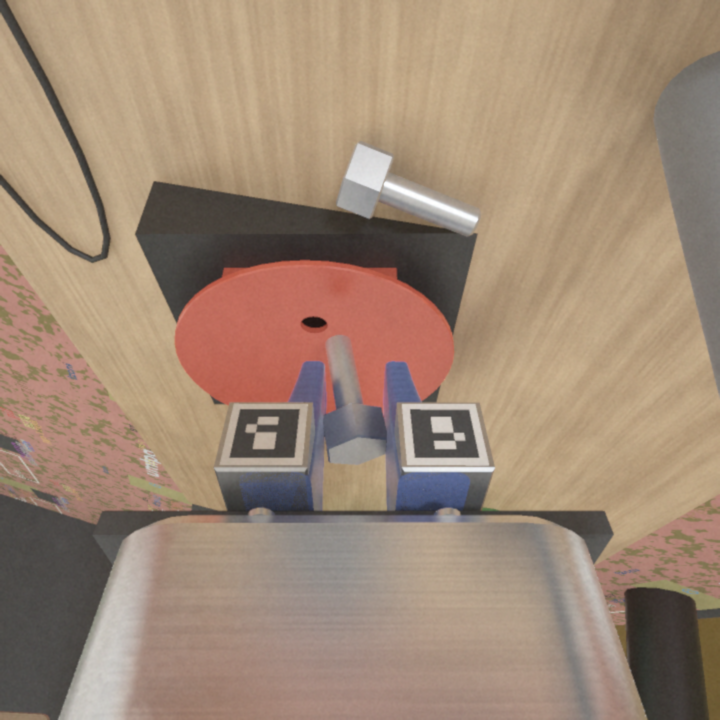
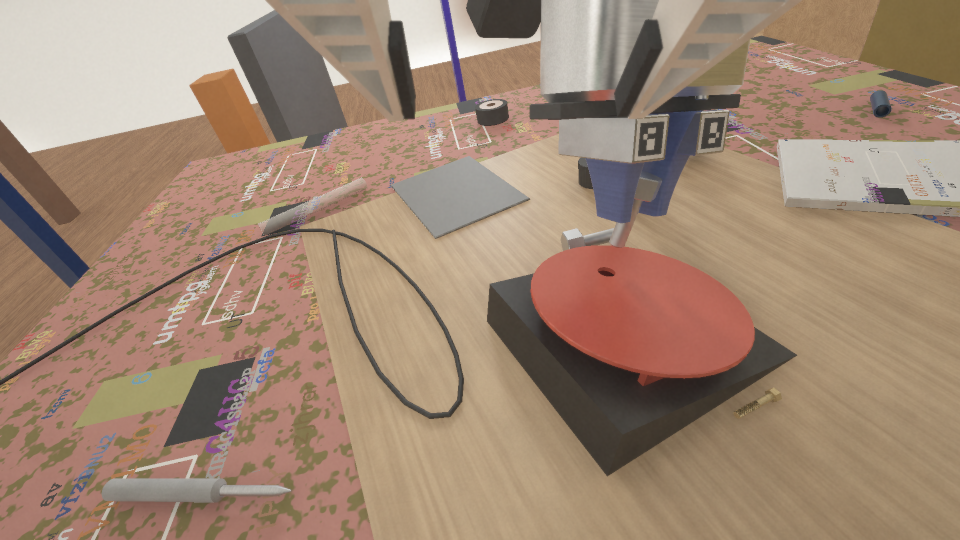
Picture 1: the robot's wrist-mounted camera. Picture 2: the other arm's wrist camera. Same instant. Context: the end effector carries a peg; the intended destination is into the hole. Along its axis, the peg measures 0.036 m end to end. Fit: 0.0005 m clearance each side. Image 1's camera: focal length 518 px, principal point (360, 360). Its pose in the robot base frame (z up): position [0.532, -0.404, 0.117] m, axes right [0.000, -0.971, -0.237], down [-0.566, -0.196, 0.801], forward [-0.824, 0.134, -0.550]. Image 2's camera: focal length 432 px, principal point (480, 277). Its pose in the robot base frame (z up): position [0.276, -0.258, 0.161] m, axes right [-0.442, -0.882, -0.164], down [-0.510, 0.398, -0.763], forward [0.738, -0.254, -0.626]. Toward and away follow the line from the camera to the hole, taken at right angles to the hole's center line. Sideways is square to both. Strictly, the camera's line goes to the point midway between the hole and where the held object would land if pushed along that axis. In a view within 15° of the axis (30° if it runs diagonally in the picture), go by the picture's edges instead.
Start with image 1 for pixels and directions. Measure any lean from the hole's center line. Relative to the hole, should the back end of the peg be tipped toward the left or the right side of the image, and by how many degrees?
Toward the left side, 10 degrees
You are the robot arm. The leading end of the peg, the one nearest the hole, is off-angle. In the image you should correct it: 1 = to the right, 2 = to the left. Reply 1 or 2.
1
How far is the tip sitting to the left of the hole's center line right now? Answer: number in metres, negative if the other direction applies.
-0.007
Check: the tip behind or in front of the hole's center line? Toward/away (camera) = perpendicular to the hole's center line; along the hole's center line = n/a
In front
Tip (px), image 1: (337, 340)
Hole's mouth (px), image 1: (314, 324)
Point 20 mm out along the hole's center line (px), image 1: (310, 378)
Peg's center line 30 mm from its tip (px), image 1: (354, 432)
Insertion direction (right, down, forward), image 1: [0.00, -0.82, 0.57]
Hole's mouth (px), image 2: (606, 271)
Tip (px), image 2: (616, 245)
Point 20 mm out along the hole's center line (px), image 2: (615, 235)
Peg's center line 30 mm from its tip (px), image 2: (639, 186)
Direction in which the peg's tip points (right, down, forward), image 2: [-0.20, 0.86, 0.48]
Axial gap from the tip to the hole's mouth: 0.010 m
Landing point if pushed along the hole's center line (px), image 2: (611, 263)
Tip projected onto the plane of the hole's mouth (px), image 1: (338, 313)
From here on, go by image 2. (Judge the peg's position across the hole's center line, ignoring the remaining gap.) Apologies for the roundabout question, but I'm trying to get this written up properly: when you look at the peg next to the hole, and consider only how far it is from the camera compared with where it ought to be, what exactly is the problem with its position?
It's too far from the camera
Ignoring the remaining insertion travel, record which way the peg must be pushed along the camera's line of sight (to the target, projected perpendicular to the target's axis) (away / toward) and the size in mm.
Toward, 9 mm
